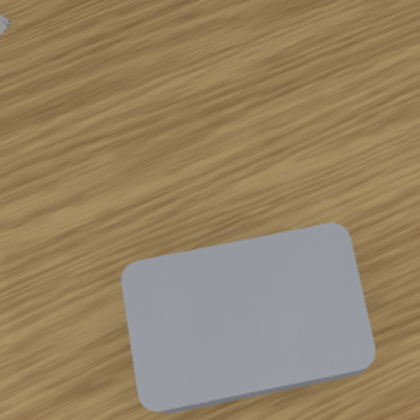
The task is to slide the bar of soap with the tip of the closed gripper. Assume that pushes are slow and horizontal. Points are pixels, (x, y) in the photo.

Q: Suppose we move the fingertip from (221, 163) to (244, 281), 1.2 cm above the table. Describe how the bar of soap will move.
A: It slides along with almost no turn.
